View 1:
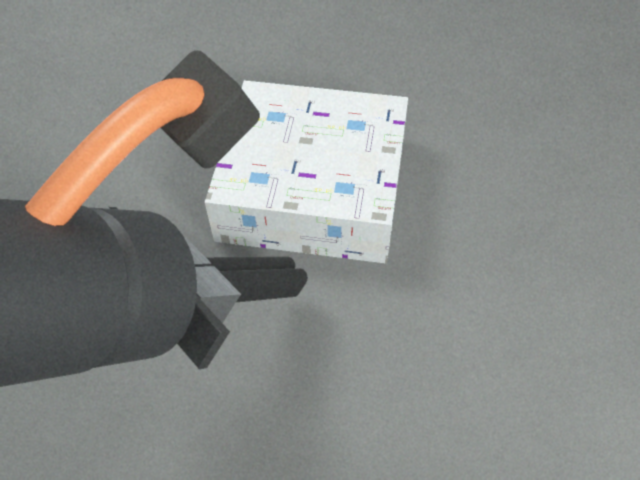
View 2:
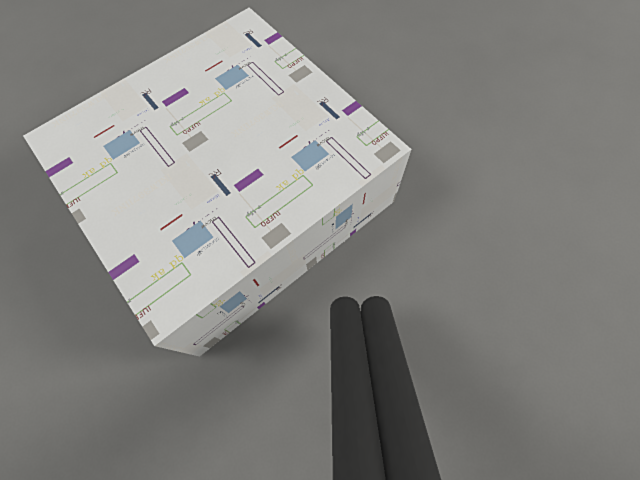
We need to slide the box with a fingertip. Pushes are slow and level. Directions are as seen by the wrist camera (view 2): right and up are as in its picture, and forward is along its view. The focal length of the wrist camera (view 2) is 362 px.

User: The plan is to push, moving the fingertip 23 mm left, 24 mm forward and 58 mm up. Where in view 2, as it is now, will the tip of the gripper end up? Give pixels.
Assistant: (298, 165)

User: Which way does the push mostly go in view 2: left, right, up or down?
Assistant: up

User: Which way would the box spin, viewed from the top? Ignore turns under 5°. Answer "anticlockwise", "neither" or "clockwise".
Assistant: anticlockwise
